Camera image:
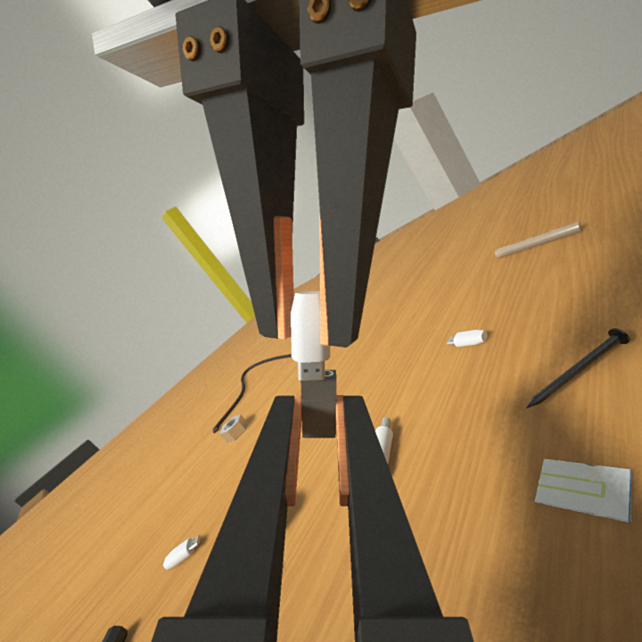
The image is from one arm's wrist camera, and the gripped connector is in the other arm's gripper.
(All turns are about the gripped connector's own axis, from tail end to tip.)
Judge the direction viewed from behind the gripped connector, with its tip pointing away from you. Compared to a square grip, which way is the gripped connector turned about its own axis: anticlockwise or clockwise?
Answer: Anticlockwise

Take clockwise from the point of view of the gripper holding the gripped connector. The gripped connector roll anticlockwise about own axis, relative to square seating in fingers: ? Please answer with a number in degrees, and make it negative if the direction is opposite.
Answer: +29.2

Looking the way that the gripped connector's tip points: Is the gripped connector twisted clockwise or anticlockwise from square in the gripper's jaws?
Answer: Anticlockwise

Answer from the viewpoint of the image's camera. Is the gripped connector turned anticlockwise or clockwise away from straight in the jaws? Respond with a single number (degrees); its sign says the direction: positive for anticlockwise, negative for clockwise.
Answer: +29.2
